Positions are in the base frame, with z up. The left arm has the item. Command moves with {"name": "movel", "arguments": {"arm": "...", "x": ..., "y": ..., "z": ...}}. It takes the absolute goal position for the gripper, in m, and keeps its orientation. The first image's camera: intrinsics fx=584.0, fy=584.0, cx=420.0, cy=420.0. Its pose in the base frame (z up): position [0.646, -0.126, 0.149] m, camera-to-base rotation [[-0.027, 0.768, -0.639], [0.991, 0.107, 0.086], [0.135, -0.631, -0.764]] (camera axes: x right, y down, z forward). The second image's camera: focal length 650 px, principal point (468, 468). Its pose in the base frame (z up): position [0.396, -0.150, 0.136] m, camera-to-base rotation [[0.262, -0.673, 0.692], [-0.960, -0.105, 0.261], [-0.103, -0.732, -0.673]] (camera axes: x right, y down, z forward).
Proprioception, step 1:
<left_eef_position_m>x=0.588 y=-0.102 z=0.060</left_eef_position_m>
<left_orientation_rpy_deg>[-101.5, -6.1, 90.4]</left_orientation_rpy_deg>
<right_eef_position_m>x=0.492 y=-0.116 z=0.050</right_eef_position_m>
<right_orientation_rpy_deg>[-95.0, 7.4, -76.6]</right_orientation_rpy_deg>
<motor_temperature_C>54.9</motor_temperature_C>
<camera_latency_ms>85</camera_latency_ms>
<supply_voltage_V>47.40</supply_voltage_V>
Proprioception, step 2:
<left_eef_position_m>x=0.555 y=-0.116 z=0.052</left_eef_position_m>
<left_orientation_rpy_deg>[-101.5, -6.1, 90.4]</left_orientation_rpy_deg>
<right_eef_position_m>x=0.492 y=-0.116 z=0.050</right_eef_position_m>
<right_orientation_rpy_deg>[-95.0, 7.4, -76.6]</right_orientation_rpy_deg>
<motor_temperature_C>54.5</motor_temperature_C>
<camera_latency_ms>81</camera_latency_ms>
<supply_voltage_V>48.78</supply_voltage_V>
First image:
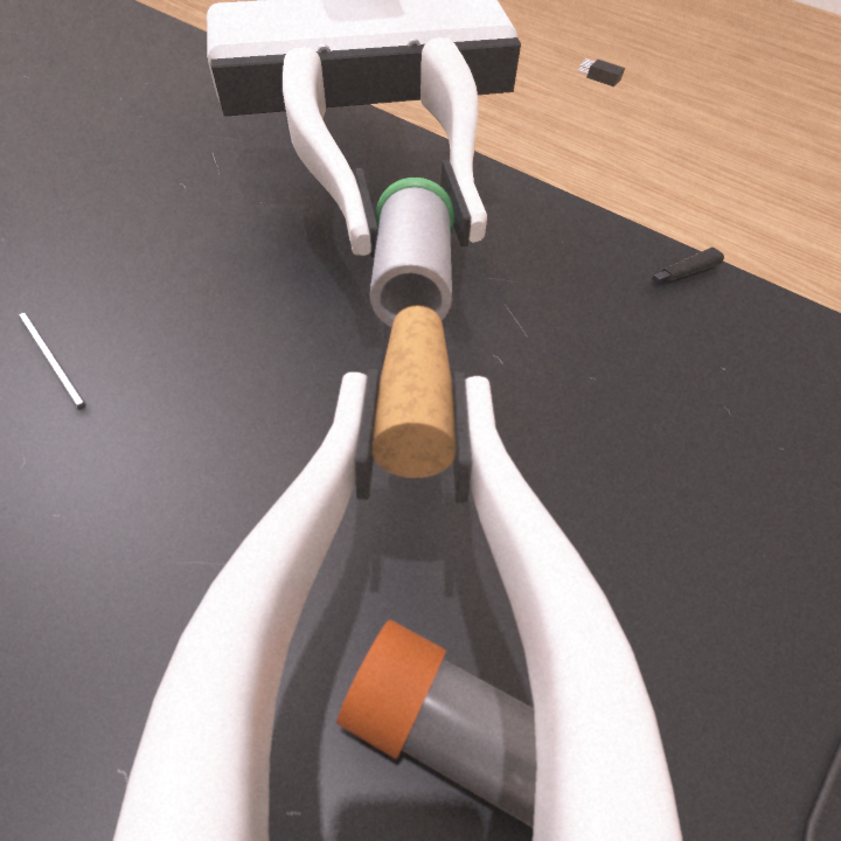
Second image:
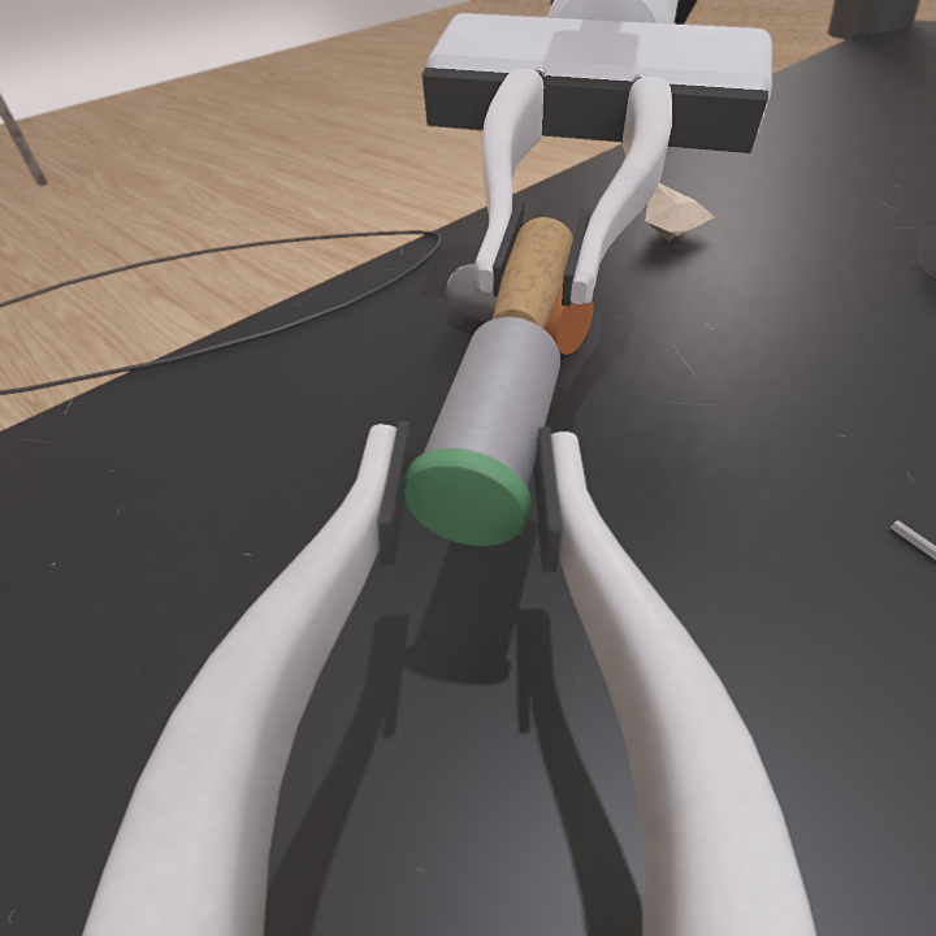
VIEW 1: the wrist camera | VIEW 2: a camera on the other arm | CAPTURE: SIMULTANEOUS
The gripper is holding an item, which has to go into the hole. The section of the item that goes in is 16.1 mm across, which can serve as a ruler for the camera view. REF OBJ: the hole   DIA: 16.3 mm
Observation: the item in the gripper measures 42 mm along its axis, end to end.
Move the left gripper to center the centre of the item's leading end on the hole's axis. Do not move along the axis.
{"name": "movel", "arguments": {"arm": "left", "x": 0.555, "y": -0.118, "z": 0.053}}
